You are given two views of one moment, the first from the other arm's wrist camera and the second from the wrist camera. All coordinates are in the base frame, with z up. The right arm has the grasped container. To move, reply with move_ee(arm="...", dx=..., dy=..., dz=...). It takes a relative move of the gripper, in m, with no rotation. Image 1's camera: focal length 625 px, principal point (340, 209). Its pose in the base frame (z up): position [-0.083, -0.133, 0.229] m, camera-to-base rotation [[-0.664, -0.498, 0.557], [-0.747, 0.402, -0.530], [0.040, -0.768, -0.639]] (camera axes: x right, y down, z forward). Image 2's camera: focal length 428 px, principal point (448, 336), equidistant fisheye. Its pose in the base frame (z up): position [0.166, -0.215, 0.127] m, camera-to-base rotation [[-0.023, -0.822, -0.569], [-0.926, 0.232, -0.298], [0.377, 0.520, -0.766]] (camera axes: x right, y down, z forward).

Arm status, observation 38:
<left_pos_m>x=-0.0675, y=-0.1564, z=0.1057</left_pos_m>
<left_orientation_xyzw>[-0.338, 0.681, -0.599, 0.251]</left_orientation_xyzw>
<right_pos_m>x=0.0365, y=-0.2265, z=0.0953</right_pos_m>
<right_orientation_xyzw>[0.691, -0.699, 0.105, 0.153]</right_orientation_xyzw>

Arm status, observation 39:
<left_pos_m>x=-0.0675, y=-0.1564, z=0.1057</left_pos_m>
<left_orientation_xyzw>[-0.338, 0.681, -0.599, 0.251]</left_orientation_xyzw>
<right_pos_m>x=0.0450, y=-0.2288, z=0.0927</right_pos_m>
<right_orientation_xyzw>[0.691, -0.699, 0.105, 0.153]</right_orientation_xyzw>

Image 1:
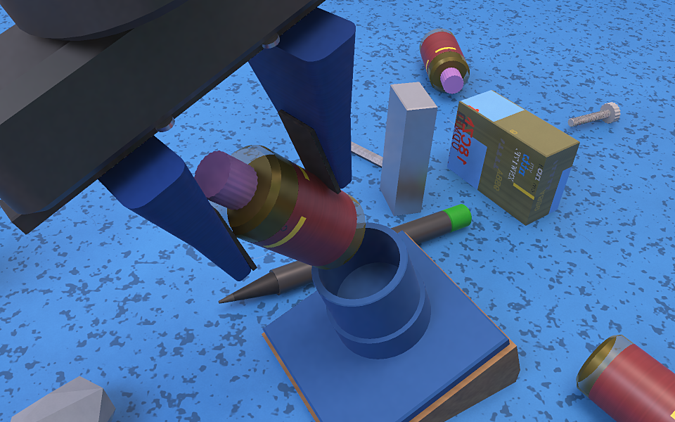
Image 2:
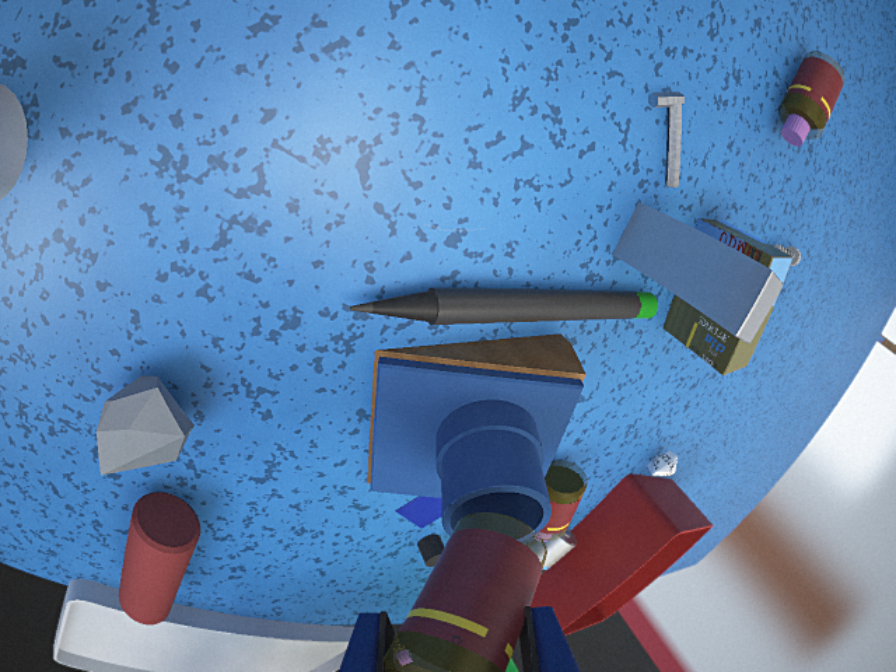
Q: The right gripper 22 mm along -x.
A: move_ee(arm="right", dx=-0.0220, dy=0.0000, dz=0.0000)
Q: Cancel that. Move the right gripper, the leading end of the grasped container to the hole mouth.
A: move_ee(arm="right", dx=-0.0094, dy=-0.0045, dz=-0.0115)
